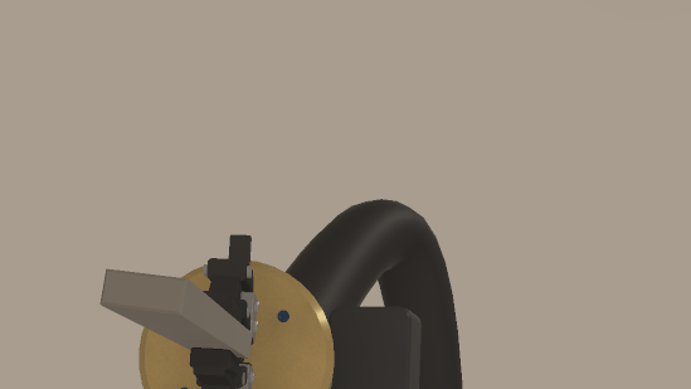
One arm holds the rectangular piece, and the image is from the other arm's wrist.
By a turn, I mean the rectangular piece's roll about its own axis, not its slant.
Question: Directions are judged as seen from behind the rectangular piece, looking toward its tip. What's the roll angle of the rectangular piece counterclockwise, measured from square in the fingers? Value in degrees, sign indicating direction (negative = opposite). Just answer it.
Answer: 5

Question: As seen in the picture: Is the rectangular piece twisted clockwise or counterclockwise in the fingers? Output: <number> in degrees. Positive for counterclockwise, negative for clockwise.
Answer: -5

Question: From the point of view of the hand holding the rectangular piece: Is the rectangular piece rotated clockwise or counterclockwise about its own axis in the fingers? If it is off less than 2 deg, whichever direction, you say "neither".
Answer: counterclockwise

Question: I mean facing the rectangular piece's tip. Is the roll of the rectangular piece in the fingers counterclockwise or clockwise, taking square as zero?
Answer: clockwise
